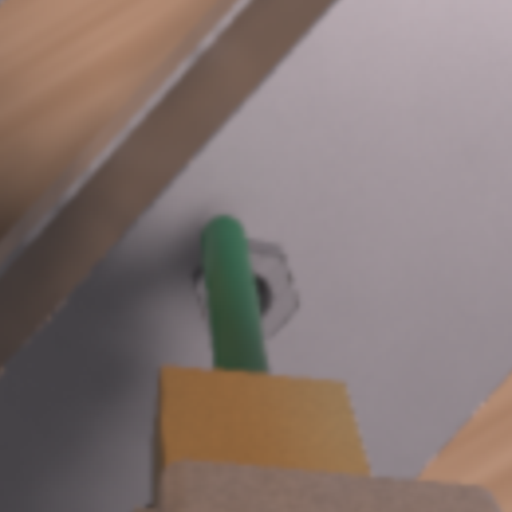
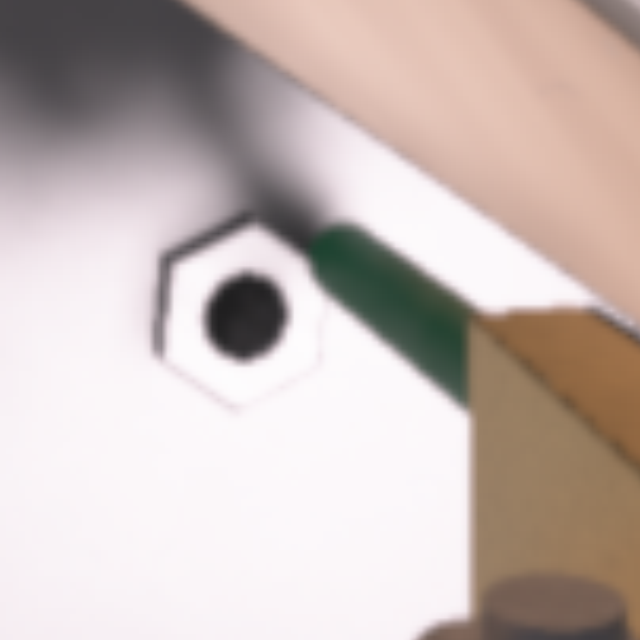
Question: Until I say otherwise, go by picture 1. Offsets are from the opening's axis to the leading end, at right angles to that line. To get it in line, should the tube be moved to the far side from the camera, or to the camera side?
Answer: To the far side from the camera, 8 mm.
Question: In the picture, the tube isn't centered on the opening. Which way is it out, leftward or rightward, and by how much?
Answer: Leftward, 2 mm
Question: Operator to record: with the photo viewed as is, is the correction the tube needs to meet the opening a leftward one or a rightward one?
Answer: Rightward
